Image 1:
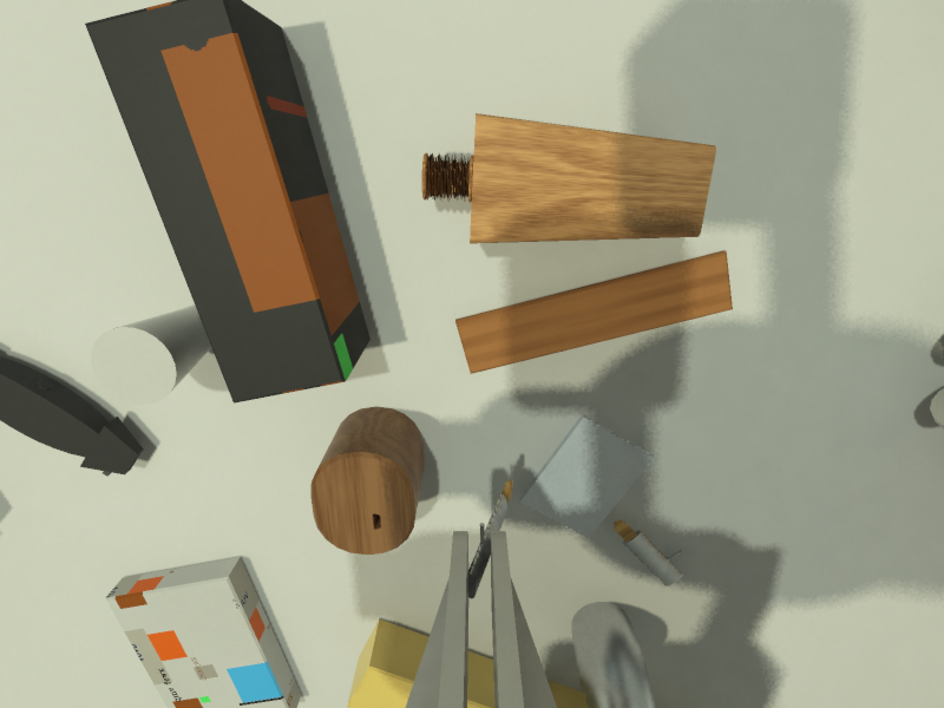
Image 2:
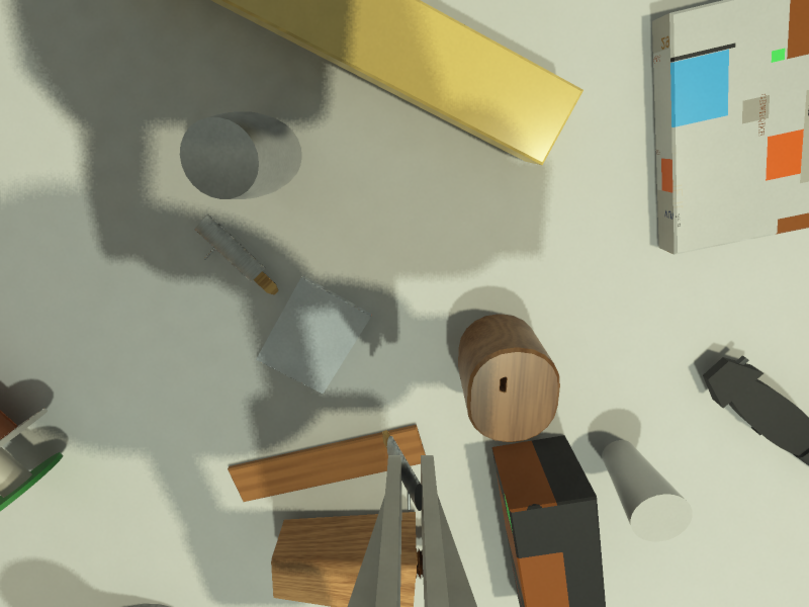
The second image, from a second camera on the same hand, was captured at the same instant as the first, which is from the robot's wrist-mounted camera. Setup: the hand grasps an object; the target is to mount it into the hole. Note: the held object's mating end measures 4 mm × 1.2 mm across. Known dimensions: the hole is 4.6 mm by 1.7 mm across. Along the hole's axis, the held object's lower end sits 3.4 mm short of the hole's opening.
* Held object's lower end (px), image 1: [511, 483]
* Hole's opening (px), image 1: [376, 521]
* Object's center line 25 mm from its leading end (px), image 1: [477, 569]
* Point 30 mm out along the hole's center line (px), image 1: [349, 622]
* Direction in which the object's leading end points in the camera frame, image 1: [0.32, -0.44, 0.84]
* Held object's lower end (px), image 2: [383, 434]
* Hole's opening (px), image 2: [503, 384]
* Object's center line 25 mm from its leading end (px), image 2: [413, 486]
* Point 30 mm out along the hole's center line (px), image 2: [531, 458]
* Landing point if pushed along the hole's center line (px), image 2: [384, 426]
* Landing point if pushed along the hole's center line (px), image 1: [510, 475]
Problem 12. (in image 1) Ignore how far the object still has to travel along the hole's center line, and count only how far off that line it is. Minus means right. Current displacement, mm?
-30.4 mm
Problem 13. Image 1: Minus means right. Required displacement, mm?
30.4 mm
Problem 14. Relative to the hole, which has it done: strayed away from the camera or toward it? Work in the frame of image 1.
toward
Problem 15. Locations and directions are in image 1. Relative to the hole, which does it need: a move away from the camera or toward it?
away
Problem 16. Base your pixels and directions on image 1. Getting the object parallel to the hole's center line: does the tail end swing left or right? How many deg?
Right, 17°
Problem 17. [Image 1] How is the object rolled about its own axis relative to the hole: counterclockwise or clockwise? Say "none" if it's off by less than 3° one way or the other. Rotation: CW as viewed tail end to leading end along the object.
none
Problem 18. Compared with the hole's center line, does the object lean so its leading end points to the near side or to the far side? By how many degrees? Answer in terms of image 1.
Near side, 10°
